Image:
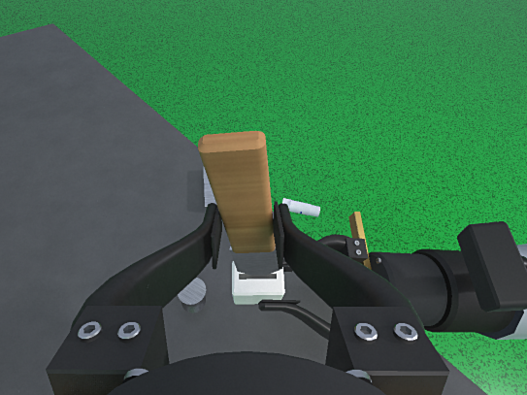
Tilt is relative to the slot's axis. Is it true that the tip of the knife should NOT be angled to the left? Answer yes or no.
no
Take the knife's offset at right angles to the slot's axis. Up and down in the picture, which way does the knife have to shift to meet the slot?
Up
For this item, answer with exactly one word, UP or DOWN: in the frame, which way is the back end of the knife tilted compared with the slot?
UP
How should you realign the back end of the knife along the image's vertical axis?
Tilt it down
